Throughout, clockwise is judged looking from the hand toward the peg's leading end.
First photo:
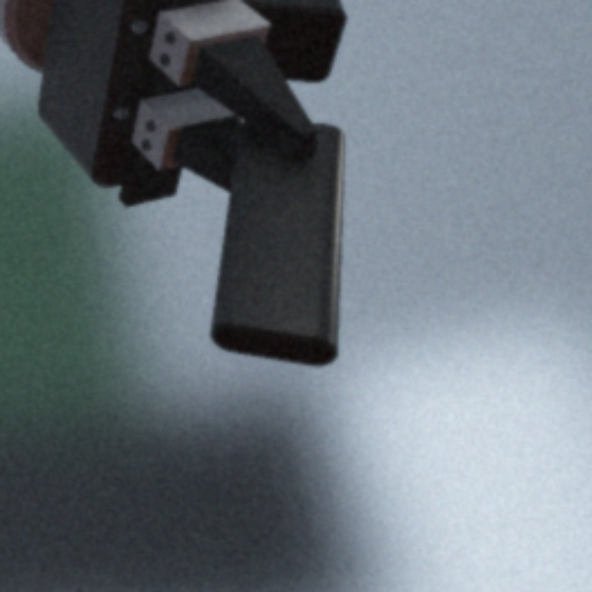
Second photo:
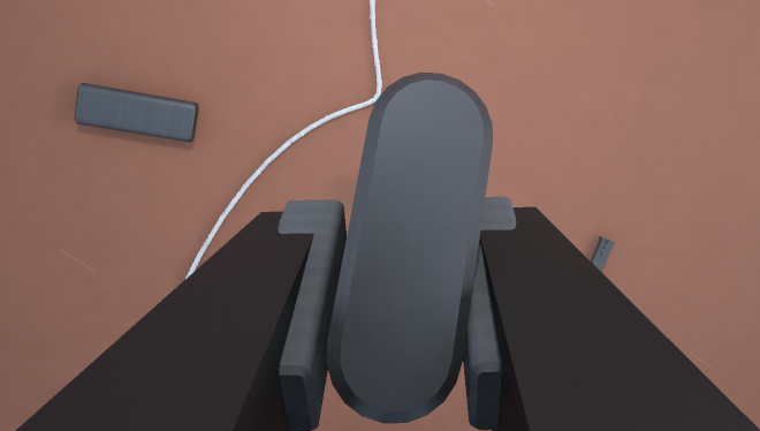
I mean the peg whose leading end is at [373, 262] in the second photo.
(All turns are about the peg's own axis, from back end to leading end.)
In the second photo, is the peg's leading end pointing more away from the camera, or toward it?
Away

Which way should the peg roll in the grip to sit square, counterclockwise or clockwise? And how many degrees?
Counterclockwise, 10°
